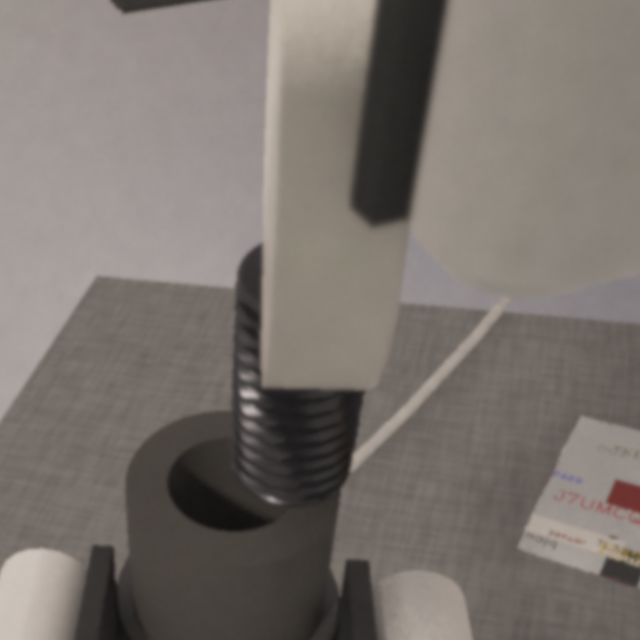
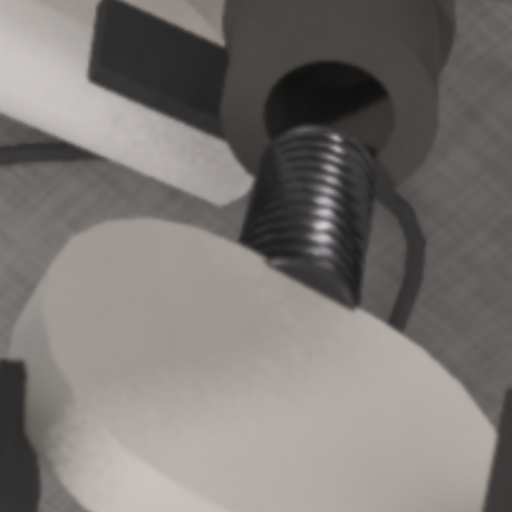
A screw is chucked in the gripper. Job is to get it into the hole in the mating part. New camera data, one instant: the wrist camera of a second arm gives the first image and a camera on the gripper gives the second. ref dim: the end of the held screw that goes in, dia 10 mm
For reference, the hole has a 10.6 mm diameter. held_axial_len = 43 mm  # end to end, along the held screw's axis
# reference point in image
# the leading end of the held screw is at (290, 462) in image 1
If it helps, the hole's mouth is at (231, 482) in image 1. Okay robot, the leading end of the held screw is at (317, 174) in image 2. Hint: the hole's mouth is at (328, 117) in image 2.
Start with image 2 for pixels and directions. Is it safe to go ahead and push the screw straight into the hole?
Not yet. Tilt the screw's rear end 3.1° to the right and 2.2° further from the camera, pivoting on its tip. Shift the screw 5 mm nearer to the camera. Then push it straight in.
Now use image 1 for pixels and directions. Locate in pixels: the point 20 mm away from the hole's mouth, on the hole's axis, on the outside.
(241, 278)
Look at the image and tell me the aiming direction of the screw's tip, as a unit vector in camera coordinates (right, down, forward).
[0.06, 0.67, 0.74]
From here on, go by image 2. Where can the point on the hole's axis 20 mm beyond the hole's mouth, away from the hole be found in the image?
(313, 270)
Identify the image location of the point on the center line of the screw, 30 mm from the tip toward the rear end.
(268, 412)
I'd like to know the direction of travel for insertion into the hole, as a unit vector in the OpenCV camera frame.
[0.16, -0.61, 0.78]
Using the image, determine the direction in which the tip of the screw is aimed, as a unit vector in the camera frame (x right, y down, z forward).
[0.21, -0.57, 0.79]
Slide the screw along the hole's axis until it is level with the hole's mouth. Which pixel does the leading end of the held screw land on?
(318, 168)
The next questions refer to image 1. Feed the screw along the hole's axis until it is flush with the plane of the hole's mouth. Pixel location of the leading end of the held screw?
(289, 469)
